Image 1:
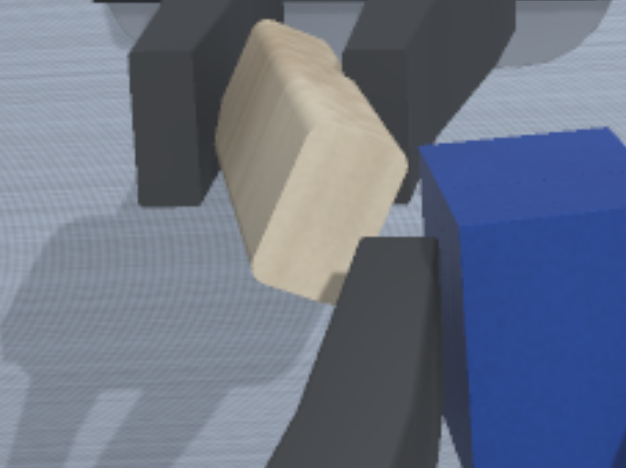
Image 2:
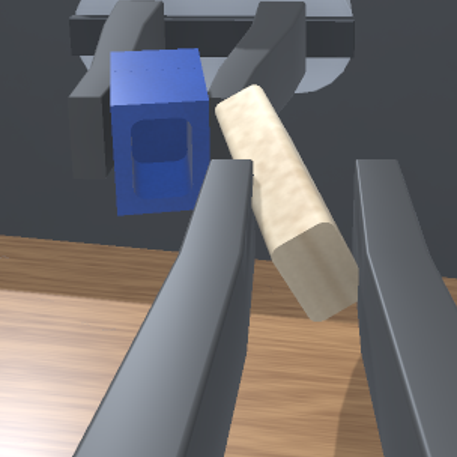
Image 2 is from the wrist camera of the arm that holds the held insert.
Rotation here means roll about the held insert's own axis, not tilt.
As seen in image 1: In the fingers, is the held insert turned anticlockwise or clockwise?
clockwise
